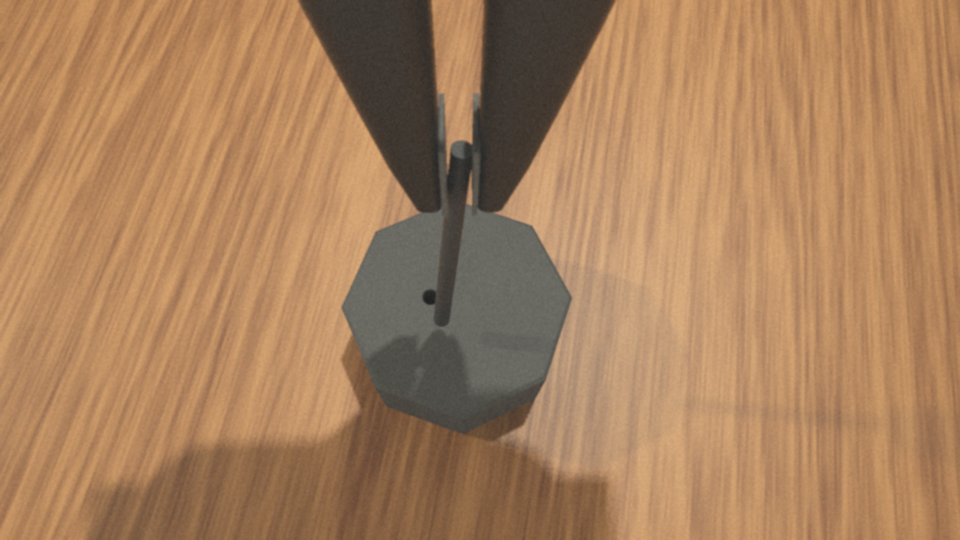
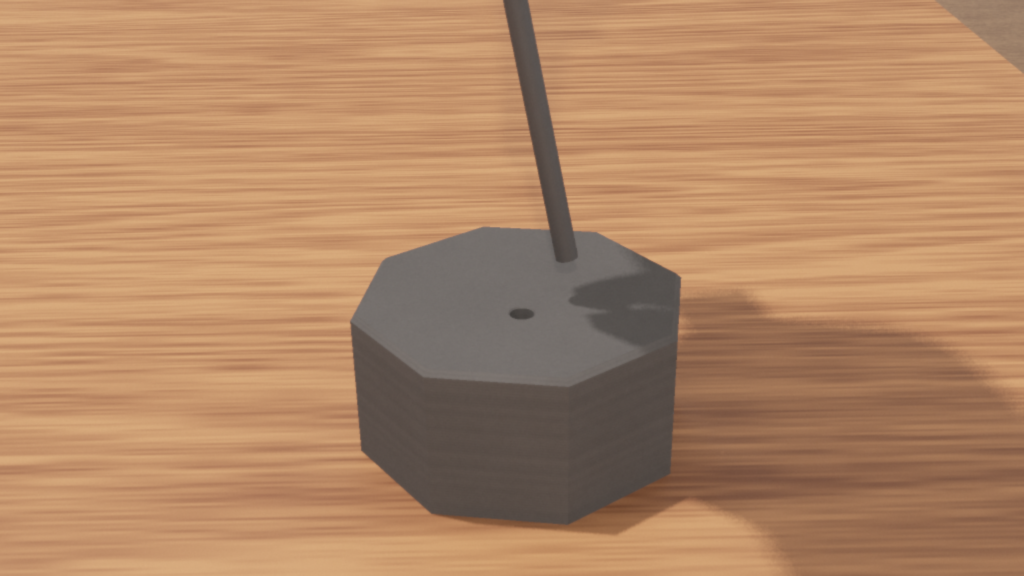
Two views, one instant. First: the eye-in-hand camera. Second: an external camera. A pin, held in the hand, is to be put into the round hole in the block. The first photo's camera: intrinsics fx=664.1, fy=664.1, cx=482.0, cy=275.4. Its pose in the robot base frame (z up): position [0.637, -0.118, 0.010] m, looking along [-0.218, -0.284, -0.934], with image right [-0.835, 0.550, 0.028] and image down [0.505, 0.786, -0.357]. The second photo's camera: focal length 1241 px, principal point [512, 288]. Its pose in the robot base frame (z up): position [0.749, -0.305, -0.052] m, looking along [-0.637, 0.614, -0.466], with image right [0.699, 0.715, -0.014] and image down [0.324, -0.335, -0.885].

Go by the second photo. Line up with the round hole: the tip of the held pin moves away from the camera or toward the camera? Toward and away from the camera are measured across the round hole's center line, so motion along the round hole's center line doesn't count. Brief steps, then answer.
The second photo: lower end at [566, 257], round hole at [521, 312]
The first photo: lower end at [441, 319], round hole at [430, 297]
Let g be the gap along the axis, d the offset away from the second photo's camera, and s the offset to the right in the second photo
s ≈ 7.9 mm
In the second photo it looks 9.6 mm out along the axis: 0.88 g + 0.48 d - 0.01 s = 9.6
In the first photo it looks 1.9 mm across the axis (right is positive): 0.93 d - 0.36 s = 1.9
Solving: g = 8.2 mm, d = 5.1 mm
Answer: Toward

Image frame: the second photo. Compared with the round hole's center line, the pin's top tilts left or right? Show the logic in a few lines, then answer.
Lower end at [566, 257]
30 mm back along its center line: [534, 95]
If it were straight, that would be at [568, 94]
The difference has a component of 33.6 px left
At about 6.06 px/mm, that's 33.6 / 6.06 = 5.5 mm
Its top leans asin(5.5 / 30) = 11° that way, so its lower end points right
Answer: Left

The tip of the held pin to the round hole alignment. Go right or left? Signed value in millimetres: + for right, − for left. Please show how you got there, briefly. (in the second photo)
Lower end at [566, 257], round hole at [521, 312]
Gap along the axis ≈ 8.2 mm
Pushed straight in, it lands at [566, 298]
Its miss has a component of 44.7 px right
Scale that way ≈ 5.65 px/mm
Offset = 44.7 / 5.65 = 7.9 mm
Answer: -7.9
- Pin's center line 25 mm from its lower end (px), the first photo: [447, 267]
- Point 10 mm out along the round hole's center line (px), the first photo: [428, 284]
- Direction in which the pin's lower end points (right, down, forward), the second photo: [0.20, 0.89, 0.42]
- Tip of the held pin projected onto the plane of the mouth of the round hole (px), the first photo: [442, 329]
